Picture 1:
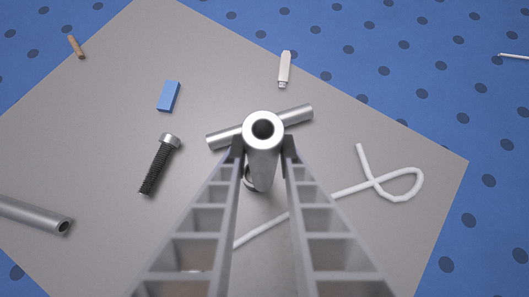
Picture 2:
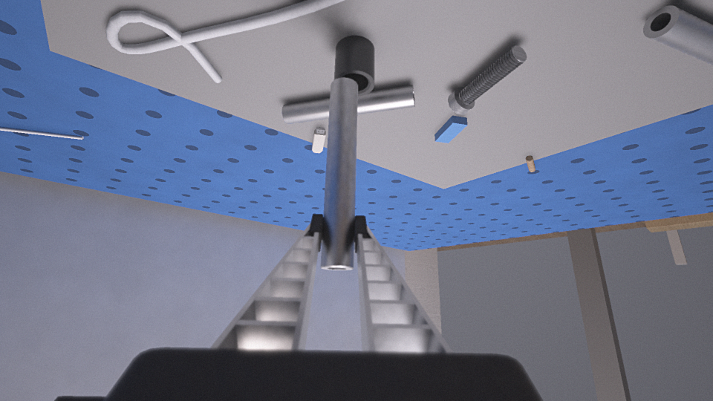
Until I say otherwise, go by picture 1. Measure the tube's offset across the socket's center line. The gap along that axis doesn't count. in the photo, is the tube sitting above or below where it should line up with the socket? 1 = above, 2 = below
2
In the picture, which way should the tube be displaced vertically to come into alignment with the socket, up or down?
Up
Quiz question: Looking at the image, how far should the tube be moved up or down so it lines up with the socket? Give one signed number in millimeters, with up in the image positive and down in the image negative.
+10 mm
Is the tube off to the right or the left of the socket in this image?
The right
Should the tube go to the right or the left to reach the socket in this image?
The left
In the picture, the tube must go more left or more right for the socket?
More left
